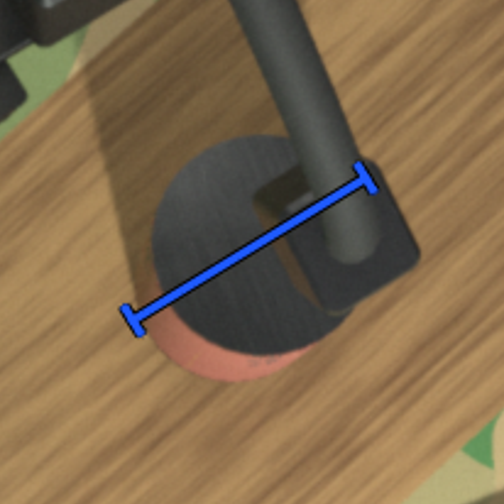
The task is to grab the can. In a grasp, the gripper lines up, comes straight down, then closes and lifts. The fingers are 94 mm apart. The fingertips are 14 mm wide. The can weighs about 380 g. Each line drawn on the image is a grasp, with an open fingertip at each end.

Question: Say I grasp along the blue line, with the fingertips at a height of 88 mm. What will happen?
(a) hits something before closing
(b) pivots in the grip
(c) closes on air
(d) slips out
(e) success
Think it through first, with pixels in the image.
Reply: Open fingertips: (132, 320) and (365, 178)
Way in: clear.
The fingers overlap it by 22 mm from their tips.
Width at the pads: 73 mm
Once gripped, the pads press on it head-on.
Weight: about 380 g
Center of mass: (246, 266), 3 mm horizontally from the middle of where it's gripped
The pads can hold that.
Answer: e
